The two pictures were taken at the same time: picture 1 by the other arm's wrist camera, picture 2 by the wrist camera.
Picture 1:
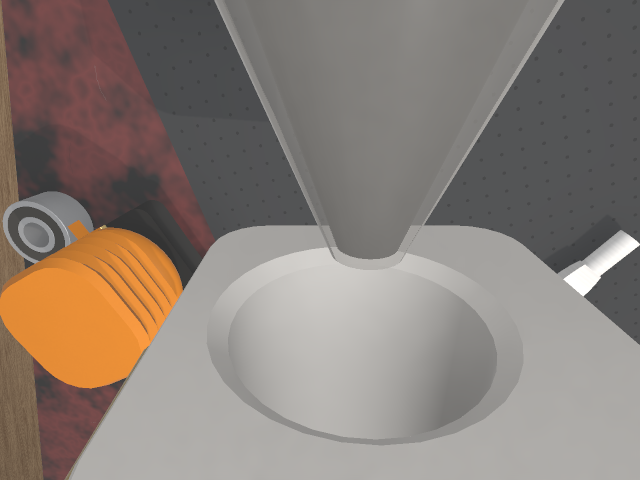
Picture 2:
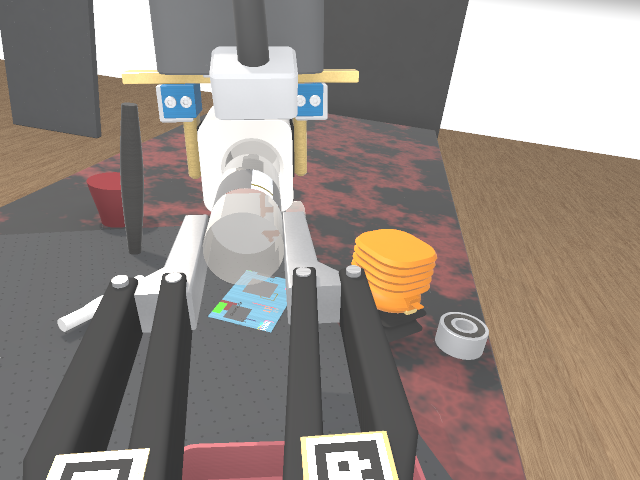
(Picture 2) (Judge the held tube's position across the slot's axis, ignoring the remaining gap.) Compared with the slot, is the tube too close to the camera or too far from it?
Too close
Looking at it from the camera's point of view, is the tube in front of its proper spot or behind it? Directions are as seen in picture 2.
front
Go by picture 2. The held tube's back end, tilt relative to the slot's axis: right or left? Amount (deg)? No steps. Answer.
0.0°
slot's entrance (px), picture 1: (359, 309)
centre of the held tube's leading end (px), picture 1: (366, 252)
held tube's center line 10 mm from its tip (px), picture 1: (372, 147)
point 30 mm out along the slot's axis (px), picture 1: (375, 5)
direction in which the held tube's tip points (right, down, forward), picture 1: [0.00, 0.91, 0.42]
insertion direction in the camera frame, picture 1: [0.00, 0.91, 0.42]
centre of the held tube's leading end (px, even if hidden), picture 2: (251, 167)
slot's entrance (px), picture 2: (252, 169)
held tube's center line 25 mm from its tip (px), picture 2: (250, 182)
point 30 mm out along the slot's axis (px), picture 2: (251, 186)
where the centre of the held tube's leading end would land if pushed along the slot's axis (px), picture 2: (252, 162)
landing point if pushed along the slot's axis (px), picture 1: (362, 329)
